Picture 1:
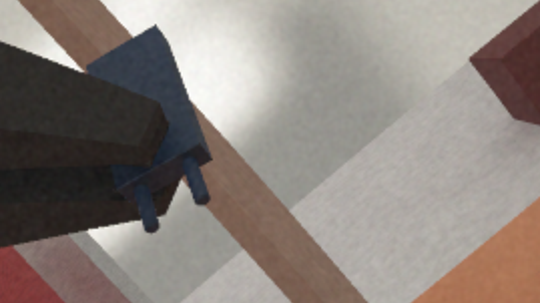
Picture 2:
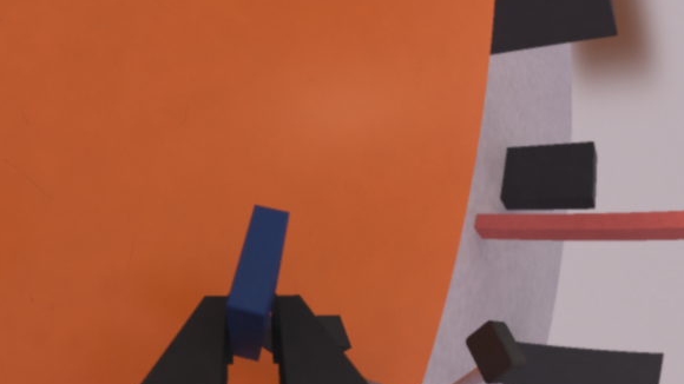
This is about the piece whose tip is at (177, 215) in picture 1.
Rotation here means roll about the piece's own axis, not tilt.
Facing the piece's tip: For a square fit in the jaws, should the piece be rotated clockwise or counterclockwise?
clockwise

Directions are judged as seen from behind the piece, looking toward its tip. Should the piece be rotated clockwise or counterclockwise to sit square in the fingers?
counterclockwise
